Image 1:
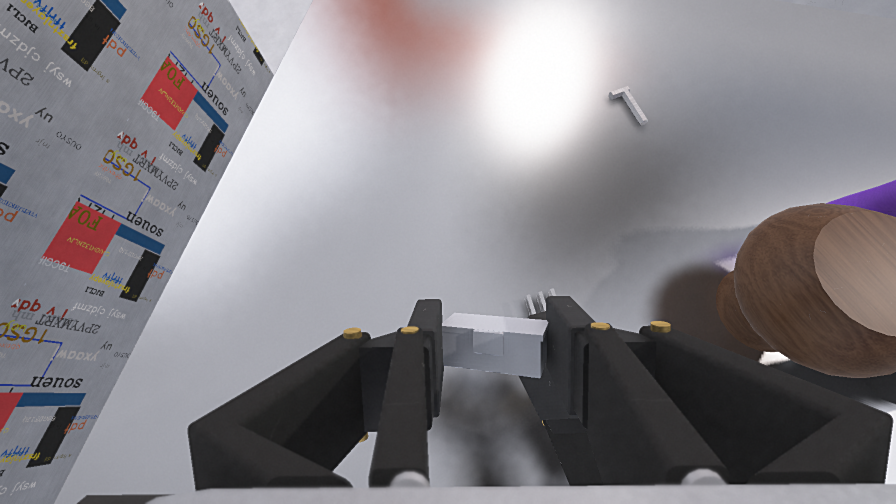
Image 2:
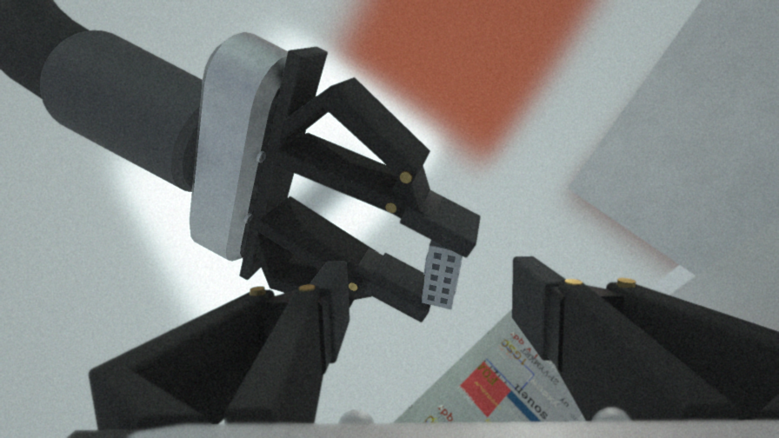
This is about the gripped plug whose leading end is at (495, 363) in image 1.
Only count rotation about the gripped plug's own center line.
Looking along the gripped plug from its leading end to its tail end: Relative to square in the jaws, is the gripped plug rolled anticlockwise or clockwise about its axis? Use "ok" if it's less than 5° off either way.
Anticlockwise
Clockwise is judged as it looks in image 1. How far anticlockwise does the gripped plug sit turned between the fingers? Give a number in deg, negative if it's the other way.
-19
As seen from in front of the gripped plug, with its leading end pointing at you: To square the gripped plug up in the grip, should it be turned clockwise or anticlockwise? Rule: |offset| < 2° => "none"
Clockwise
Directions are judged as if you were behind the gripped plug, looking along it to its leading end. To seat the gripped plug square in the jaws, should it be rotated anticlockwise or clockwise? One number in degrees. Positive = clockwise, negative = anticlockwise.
-19
